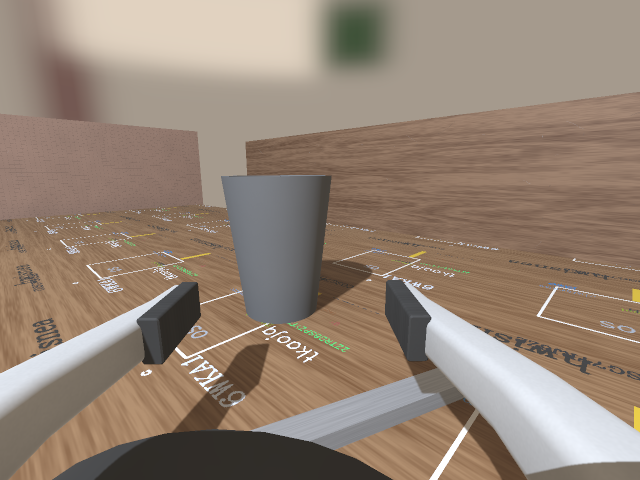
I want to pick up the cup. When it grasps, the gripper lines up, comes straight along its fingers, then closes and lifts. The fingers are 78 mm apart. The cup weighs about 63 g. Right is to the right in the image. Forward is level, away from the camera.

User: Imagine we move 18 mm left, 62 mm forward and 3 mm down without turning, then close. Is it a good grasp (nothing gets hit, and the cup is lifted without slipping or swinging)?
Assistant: No.
